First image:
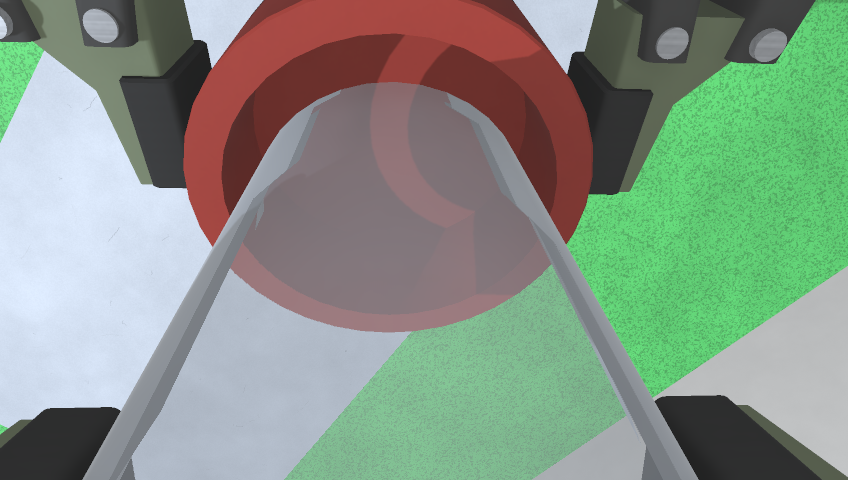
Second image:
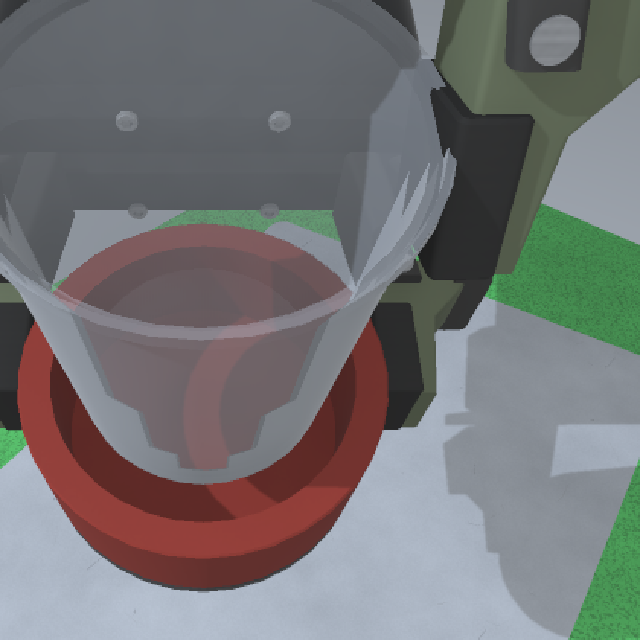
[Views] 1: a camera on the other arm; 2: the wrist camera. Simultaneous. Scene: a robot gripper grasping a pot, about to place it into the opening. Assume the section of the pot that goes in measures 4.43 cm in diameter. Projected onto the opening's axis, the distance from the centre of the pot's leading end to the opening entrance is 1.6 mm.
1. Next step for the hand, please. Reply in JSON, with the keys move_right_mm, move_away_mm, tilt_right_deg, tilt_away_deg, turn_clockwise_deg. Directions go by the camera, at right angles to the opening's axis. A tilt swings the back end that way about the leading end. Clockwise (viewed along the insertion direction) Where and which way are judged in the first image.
{"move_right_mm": 0.0, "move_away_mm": 0.0, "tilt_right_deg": 0, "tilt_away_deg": 0, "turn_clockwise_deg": 0}
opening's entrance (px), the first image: (391, 203)
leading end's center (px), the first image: (391, 208)
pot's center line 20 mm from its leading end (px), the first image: (392, 293)
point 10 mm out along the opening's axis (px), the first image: (391, 240)
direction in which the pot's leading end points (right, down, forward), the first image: [-0.03, -0.63, 0.77]
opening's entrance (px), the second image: (203, 371)
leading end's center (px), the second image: (203, 368)
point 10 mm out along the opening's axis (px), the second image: (203, 346)
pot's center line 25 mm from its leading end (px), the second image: (202, 295)
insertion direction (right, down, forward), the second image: [-0.01, 0.45, 0.89]
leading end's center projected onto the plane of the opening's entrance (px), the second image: (203, 371)
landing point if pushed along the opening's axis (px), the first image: (391, 203)

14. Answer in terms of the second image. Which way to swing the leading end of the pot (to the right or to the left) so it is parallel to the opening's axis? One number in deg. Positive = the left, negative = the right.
0
